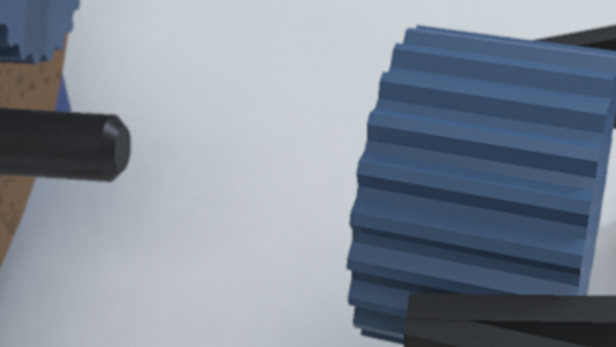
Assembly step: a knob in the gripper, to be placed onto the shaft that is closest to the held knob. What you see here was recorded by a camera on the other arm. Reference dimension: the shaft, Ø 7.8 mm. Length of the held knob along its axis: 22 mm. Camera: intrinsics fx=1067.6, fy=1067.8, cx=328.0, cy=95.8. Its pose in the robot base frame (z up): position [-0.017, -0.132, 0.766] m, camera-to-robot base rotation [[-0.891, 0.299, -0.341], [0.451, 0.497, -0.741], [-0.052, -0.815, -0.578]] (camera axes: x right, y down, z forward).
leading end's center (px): (394, 179)
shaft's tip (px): (123, 149)
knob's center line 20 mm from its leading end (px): (578, 212)
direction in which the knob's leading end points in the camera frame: [-0.95, -0.15, 0.29]
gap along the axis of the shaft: 31 mm
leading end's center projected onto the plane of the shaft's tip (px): (125, 161)
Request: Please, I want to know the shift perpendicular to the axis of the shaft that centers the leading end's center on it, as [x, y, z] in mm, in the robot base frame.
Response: [-0.1, -0.1, 1.8]
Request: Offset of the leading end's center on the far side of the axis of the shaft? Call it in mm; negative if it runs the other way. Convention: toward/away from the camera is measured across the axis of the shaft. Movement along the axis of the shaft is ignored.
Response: 1
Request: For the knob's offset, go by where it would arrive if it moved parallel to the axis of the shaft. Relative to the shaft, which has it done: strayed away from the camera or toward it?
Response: away
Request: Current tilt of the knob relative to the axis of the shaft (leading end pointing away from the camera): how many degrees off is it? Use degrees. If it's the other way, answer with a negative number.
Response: 7.0
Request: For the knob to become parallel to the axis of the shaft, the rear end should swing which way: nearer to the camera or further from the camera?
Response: further
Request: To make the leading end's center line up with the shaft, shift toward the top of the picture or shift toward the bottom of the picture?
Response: up
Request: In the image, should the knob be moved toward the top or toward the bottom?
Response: Top
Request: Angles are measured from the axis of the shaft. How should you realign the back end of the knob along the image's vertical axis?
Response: Tilt it up
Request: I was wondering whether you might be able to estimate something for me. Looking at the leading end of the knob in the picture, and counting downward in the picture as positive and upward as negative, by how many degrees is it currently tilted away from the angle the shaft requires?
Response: -6.1°
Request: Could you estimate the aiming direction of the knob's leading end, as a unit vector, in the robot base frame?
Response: [0.70, -0.71, 0.00]
